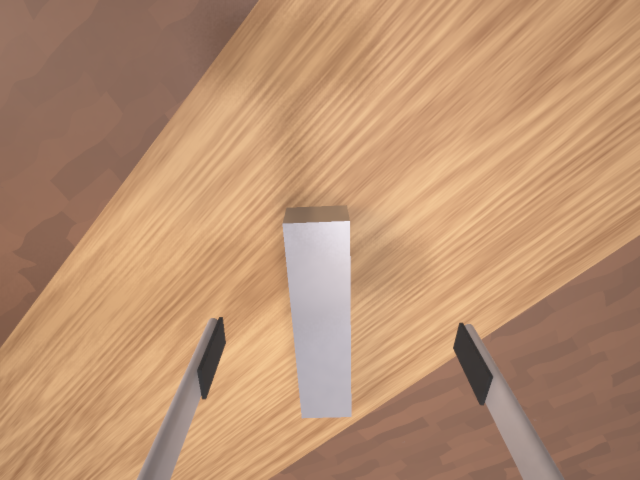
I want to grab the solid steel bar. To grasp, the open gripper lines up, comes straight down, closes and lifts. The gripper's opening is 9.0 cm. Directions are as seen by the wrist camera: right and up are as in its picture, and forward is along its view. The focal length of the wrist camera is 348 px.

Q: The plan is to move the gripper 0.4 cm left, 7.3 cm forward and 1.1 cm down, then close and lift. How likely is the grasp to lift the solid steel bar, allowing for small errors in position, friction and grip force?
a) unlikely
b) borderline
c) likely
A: c

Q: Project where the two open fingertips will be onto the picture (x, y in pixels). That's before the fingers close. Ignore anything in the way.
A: (251, 316) and (402, 320)
